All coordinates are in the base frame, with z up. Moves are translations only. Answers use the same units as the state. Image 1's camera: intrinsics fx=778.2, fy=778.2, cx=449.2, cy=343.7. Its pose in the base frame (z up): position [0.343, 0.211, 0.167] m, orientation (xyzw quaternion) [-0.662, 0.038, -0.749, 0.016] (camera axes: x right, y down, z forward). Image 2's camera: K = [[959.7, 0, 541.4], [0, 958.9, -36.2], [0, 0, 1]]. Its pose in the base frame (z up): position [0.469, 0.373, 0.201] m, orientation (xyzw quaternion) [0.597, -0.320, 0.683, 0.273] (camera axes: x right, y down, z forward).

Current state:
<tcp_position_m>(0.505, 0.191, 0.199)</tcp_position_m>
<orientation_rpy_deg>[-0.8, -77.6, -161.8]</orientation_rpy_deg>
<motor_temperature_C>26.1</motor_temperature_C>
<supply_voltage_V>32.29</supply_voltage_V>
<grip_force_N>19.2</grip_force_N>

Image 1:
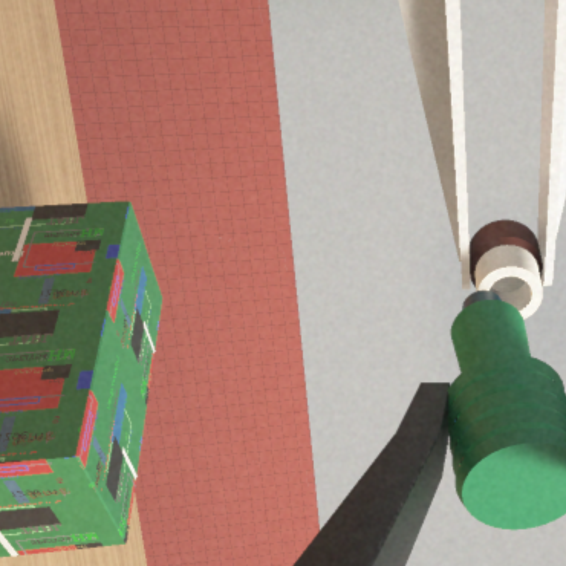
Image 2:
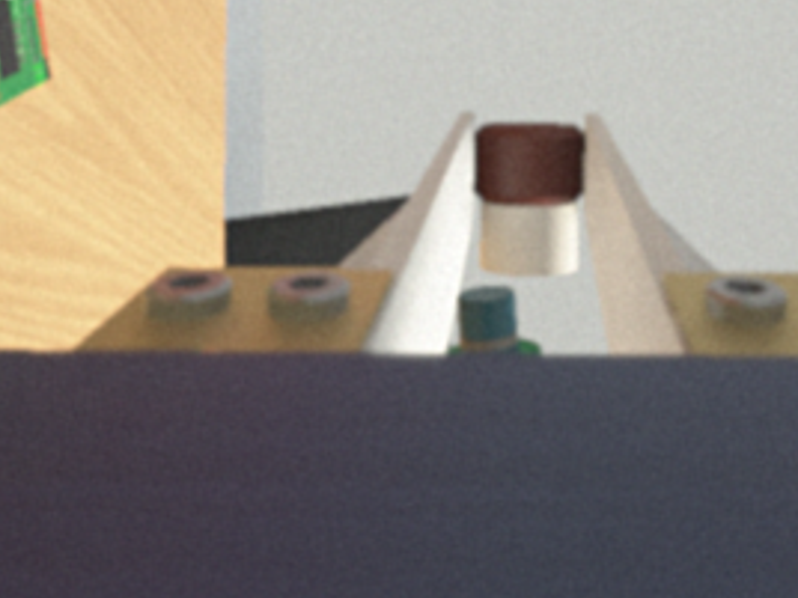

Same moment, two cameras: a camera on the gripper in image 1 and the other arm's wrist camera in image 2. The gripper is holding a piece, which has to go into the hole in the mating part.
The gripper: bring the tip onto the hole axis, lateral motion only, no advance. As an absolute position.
(0.504, 0.191, 0.206)

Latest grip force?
19.2 N
